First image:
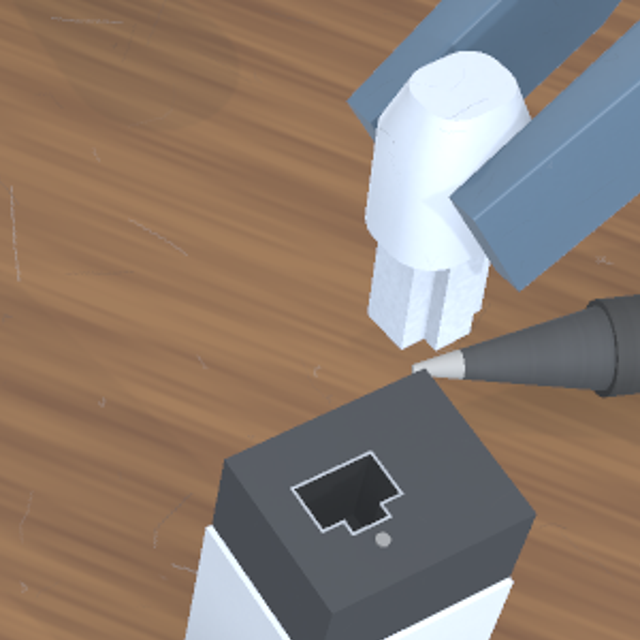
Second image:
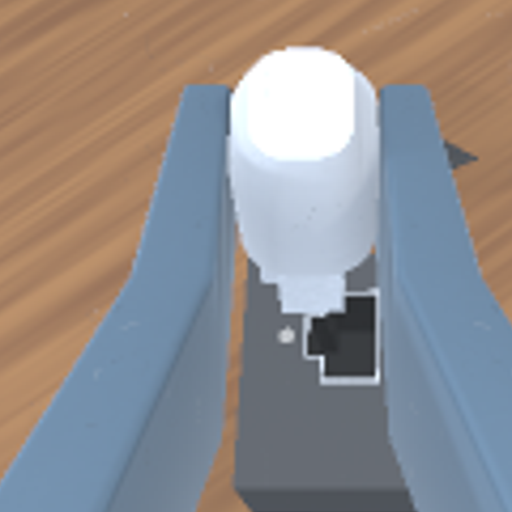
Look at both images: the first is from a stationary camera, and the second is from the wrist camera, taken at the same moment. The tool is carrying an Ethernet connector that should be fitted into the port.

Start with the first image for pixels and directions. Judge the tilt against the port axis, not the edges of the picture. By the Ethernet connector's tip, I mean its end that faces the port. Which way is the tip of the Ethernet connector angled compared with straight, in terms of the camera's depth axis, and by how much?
Toward the camera, 4°
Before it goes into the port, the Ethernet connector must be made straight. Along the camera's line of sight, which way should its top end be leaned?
Toward the camera
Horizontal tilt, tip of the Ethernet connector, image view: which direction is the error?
Right
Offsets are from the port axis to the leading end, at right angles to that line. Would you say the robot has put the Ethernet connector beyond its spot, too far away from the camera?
Yes
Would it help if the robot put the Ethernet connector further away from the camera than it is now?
No
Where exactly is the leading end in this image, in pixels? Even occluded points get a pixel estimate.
(423, 313)
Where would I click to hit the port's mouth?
(347, 491)
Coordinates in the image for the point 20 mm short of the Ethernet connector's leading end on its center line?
(445, 190)
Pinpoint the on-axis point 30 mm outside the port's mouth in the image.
(385, 355)
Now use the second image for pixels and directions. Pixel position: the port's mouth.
(350, 336)
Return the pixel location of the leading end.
(313, 263)
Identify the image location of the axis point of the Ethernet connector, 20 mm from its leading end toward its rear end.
(307, 181)
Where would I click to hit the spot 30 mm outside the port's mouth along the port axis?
(320, 245)
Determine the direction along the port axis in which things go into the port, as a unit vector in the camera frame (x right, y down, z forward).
[0.14, 0.46, 0.88]
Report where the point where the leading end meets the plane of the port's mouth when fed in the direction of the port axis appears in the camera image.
(350, 367)
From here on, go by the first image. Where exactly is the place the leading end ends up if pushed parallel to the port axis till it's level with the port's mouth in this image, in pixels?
(374, 477)
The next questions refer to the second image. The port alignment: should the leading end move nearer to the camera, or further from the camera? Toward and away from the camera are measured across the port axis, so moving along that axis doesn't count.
further
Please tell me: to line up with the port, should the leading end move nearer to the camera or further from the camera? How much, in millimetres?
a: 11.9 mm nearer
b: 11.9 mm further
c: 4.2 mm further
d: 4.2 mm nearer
c
